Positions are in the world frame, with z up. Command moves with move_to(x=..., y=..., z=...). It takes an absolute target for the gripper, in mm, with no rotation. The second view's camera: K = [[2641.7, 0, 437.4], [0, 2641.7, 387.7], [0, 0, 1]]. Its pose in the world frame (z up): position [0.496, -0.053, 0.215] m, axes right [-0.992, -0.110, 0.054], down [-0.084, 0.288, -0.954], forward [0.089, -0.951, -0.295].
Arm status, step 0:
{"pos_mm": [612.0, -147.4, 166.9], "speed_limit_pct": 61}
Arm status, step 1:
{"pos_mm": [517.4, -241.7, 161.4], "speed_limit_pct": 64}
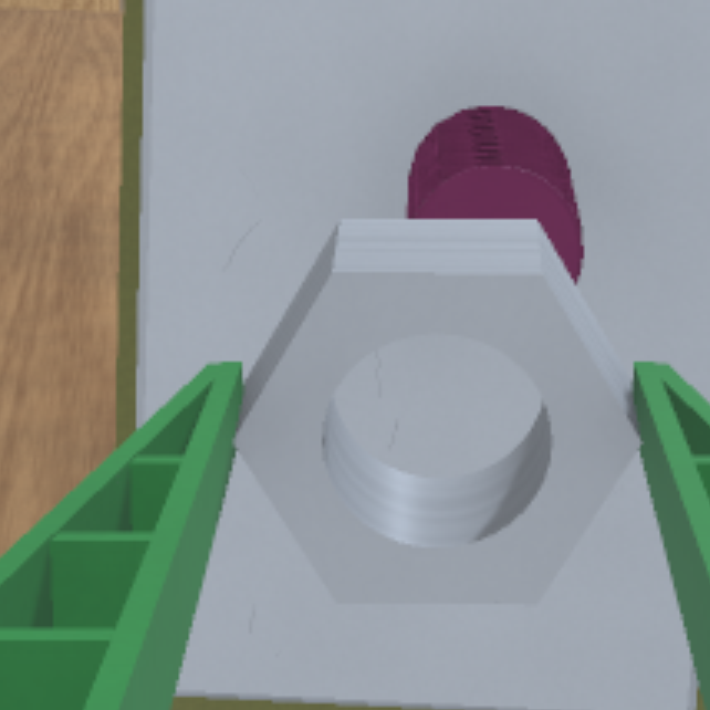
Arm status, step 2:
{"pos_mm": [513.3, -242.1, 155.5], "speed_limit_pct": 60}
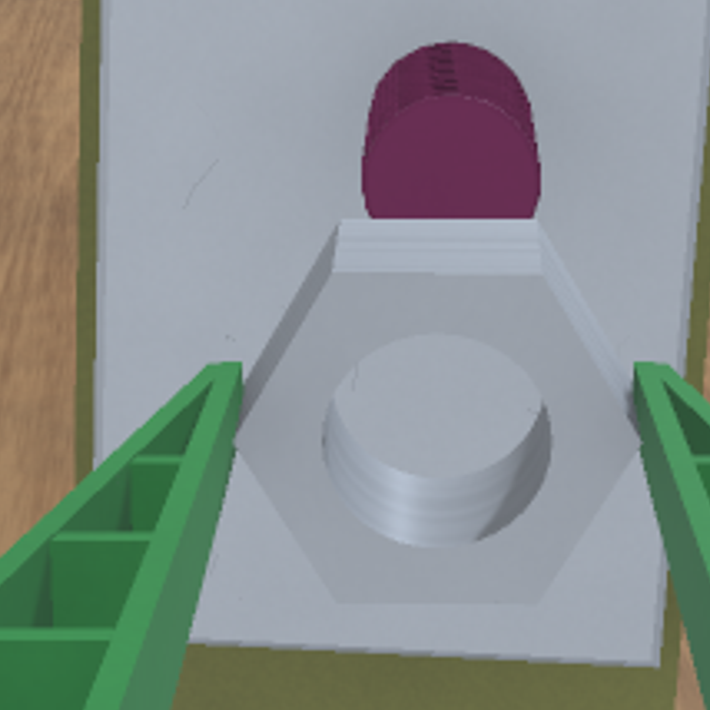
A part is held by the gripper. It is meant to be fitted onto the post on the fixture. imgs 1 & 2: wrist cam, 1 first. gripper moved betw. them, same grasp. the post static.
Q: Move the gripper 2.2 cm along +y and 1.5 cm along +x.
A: move_to(x=528.3, y=-220.1, z=155.5)

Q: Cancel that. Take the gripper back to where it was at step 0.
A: move_to(x=612.0, y=-147.4, z=166.9)
